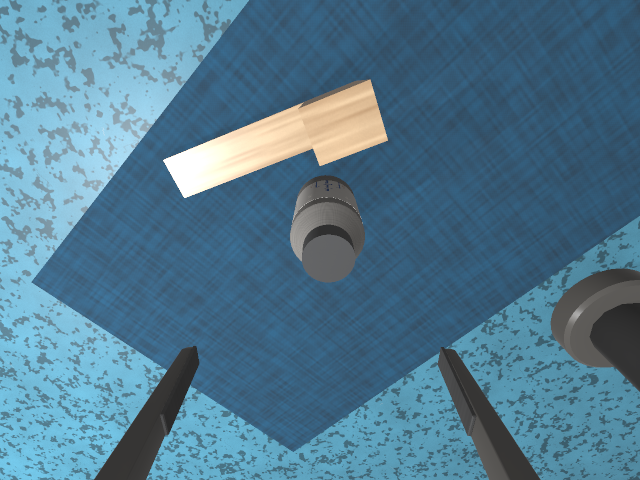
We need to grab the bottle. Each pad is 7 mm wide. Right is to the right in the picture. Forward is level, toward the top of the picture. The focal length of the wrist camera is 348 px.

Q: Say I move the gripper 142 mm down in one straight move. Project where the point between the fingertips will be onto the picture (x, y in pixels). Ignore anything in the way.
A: (319, 209)

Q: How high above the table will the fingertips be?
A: 24 mm

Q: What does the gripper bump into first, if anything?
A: Nothing

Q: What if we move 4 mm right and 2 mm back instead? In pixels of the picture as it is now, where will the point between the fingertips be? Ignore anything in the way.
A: (331, 359)

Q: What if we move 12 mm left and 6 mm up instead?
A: (278, 369)
